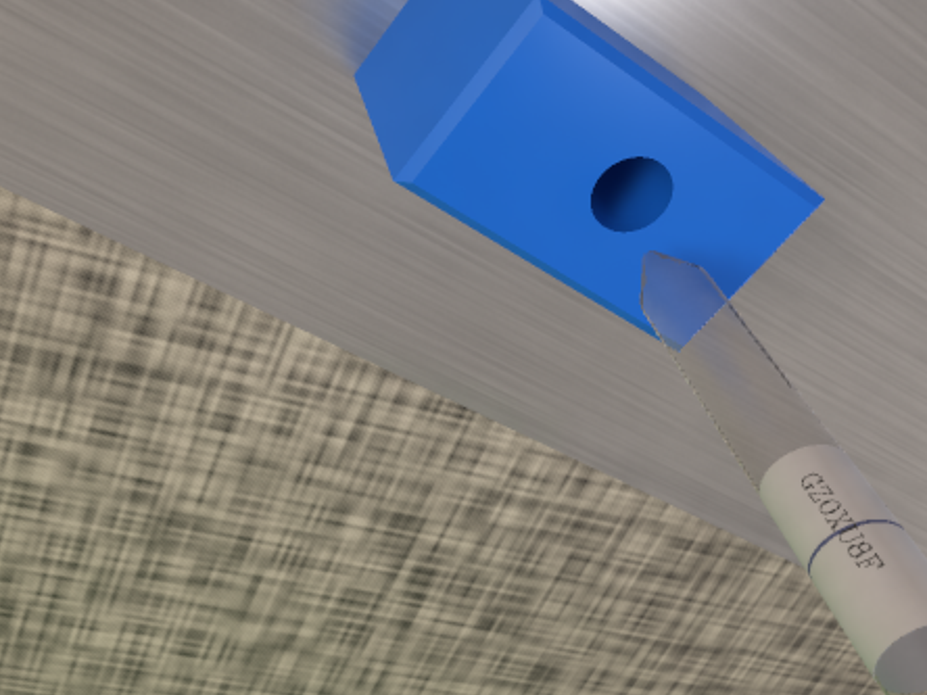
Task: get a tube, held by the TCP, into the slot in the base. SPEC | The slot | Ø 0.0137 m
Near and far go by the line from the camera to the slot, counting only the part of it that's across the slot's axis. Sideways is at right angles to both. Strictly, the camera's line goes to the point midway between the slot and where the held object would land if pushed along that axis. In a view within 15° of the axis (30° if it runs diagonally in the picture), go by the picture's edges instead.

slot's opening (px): (631, 195)

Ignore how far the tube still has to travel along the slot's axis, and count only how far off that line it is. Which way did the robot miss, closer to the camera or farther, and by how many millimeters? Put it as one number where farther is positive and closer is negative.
+6 mm

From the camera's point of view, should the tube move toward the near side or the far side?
Toward the near side.
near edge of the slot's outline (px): (609, 167)

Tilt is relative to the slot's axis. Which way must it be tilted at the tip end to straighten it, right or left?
left

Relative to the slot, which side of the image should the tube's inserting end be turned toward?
Left

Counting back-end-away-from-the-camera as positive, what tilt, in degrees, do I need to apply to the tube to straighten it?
-3 degrees

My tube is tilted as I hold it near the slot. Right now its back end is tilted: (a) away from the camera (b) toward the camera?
a
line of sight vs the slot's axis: 35 degrees
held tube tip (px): (650, 257)
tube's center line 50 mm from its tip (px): (812, 490)
